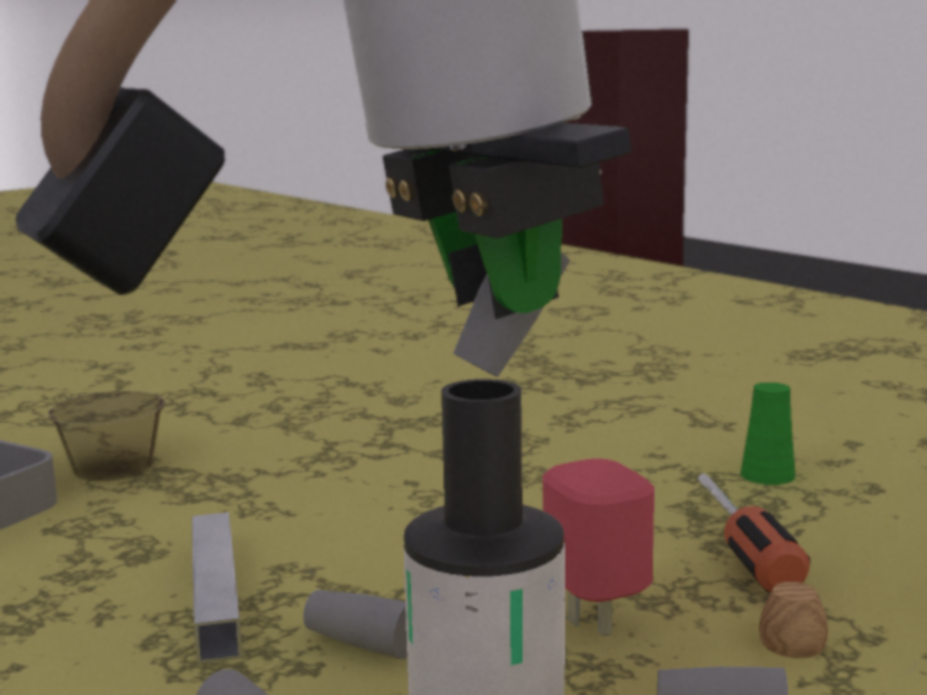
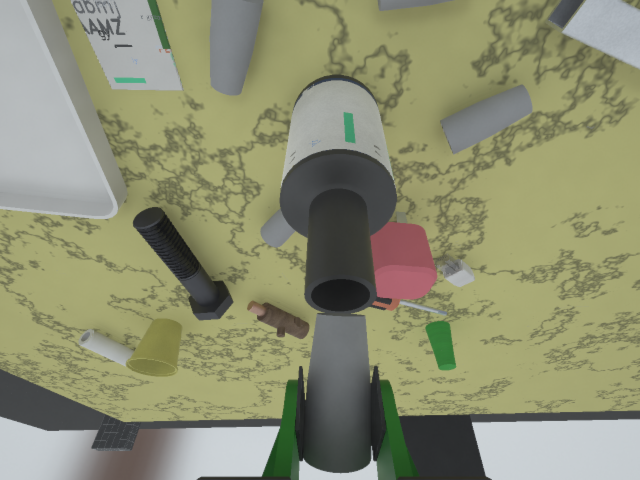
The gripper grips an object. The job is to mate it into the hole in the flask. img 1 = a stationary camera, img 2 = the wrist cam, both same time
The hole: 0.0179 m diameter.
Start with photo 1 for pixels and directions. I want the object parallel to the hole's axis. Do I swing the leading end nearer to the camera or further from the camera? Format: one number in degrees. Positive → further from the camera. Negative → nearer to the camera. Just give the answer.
17
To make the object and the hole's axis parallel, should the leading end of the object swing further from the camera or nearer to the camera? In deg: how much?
further, 17 degrees
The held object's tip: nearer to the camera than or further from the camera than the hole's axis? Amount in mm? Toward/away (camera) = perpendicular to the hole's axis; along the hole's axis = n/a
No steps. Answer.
nearer, 1.0 mm
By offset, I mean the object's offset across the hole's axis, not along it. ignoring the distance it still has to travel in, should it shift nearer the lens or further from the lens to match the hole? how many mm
further from the lens, 1.0 mm
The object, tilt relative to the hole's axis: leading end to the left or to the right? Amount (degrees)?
left, 29 degrees
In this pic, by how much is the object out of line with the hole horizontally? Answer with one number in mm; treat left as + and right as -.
+1.4 mm
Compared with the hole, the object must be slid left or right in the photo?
Right
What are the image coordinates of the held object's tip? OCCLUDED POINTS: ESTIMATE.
(475, 365)
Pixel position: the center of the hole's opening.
(481, 390)
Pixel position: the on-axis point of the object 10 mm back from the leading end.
(492, 332)
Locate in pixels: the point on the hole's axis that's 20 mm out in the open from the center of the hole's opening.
(479, 318)
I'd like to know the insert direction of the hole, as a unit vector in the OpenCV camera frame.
[0.02, 0.97, 0.25]
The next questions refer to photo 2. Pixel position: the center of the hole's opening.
(340, 296)
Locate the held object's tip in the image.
(341, 314)
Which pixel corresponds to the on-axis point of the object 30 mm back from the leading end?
(337, 426)
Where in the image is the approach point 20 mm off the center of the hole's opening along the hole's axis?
(342, 361)
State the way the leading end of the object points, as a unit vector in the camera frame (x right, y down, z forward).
[0.04, -0.99, 0.13]
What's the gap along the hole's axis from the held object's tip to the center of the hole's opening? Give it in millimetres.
7.2 mm
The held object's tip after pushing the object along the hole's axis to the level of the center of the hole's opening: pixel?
(340, 293)
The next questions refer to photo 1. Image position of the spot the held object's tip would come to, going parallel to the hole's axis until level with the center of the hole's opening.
(475, 391)
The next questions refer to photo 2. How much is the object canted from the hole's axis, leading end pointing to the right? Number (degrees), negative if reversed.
4
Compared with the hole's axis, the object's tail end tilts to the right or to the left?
left
